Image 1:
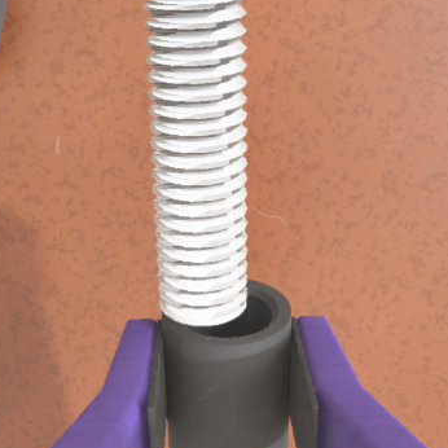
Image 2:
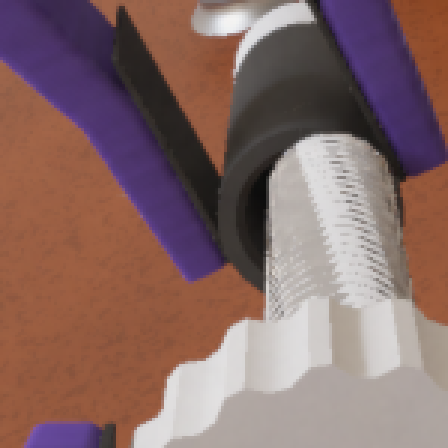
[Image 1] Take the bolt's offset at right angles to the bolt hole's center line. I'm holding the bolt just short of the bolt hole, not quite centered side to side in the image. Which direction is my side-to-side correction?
Rightward.
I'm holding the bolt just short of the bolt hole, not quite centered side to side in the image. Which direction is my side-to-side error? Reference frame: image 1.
Leftward.
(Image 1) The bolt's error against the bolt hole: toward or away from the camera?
Toward
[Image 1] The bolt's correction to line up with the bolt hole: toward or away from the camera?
Away
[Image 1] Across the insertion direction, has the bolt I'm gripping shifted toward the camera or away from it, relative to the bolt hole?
It has shifted toward the camera.
